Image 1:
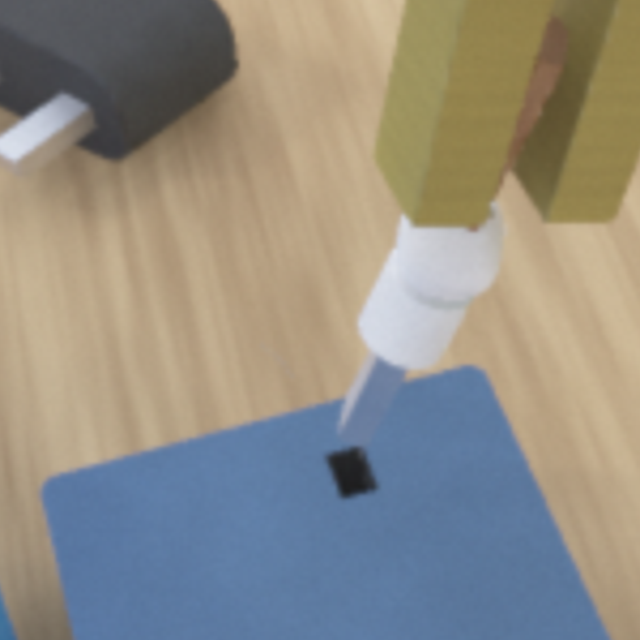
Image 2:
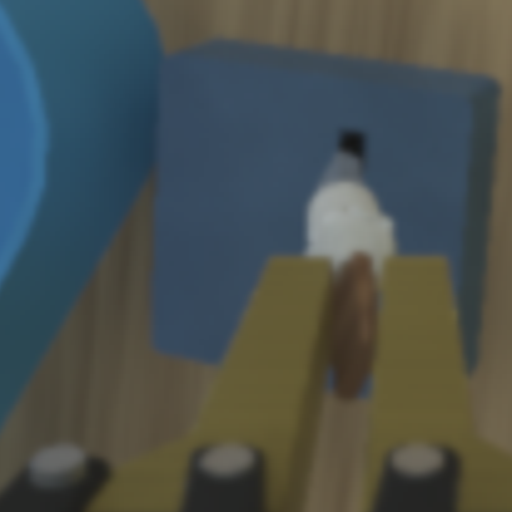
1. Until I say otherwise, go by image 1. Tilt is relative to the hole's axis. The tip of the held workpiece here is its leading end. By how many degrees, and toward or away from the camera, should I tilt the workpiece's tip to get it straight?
4 degrees, toward the camera.

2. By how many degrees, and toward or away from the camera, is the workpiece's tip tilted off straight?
4 degrees, away from the camera.

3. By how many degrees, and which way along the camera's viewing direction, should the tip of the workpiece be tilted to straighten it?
4° toward the camera

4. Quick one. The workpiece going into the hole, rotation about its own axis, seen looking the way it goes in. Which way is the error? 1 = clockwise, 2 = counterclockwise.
1

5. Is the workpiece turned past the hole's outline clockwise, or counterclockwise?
clockwise

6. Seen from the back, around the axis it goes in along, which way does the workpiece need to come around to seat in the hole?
Counterclockwise

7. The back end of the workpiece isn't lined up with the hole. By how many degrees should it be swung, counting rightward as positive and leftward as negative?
-26°

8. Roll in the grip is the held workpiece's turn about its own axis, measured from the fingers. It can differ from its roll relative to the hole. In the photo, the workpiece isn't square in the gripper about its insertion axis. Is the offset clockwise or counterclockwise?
Clockwise

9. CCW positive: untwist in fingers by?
+27°

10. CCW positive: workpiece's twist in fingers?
-27°

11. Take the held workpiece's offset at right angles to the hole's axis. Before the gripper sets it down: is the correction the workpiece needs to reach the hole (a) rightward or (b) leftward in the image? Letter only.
b

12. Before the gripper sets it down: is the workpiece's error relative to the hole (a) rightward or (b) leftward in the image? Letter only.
a
